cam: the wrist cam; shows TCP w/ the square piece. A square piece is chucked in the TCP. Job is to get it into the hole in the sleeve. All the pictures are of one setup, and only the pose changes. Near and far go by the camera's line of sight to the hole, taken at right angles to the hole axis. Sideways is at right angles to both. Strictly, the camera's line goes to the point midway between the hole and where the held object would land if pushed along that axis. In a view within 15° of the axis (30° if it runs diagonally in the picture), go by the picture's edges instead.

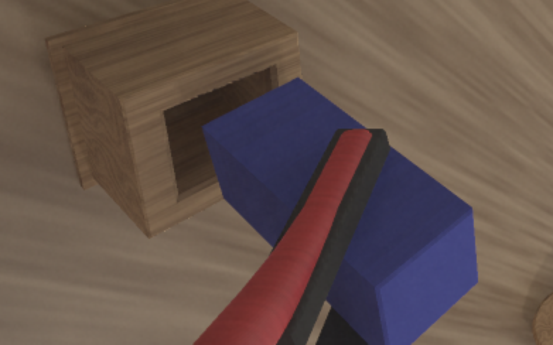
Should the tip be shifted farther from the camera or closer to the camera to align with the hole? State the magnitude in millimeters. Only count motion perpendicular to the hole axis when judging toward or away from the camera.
Closer, 2.1 mm

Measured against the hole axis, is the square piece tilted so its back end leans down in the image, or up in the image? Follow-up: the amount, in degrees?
Down, 1°

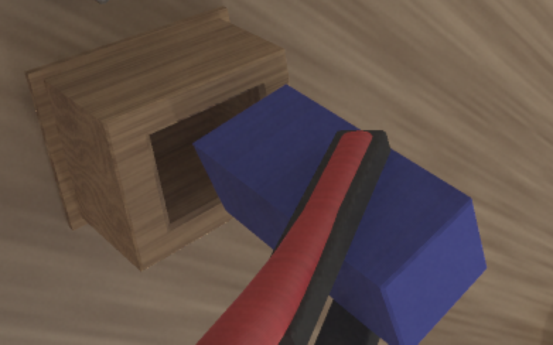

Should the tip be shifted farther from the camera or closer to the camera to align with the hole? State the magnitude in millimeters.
Closer, 3.1 mm

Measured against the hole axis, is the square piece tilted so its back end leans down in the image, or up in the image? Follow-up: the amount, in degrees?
Down, 2°

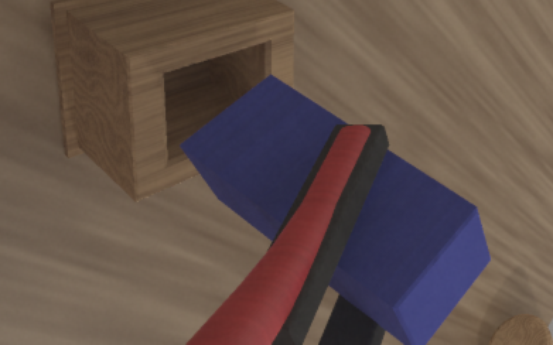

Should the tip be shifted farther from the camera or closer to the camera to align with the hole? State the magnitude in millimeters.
Farther, 2.0 mm

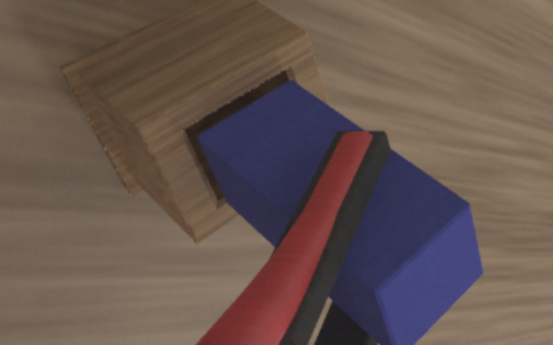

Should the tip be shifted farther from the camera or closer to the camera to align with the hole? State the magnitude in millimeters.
0.0 mm

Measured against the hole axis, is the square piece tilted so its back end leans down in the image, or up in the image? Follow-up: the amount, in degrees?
0°

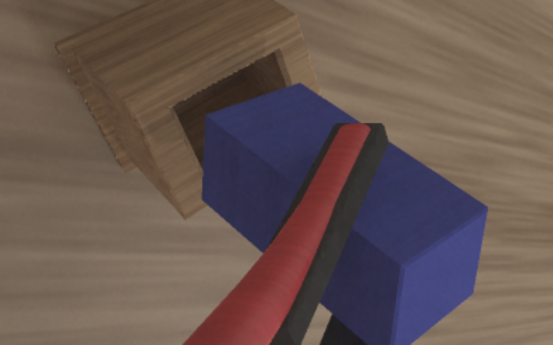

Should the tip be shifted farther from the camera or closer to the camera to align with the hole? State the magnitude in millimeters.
Farther, 0.6 mm

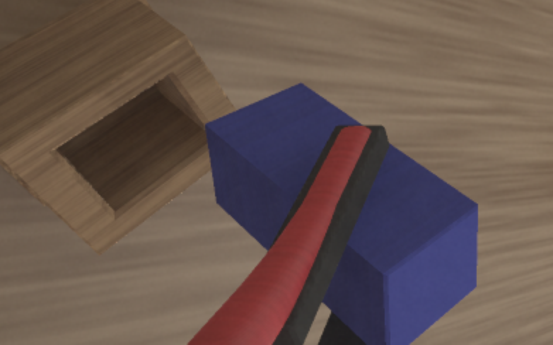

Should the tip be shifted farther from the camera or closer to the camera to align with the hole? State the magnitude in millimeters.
Closer, 6.9 mm

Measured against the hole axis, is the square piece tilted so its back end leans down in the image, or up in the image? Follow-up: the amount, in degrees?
0°

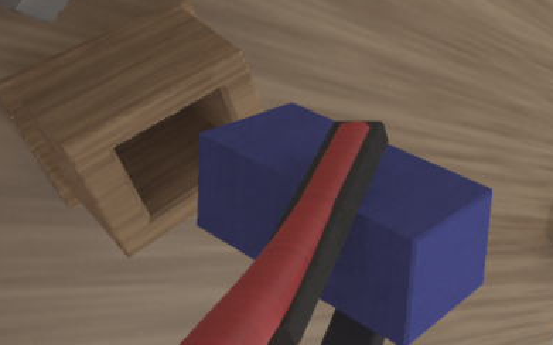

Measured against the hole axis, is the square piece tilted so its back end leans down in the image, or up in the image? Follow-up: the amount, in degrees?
Up, 8°
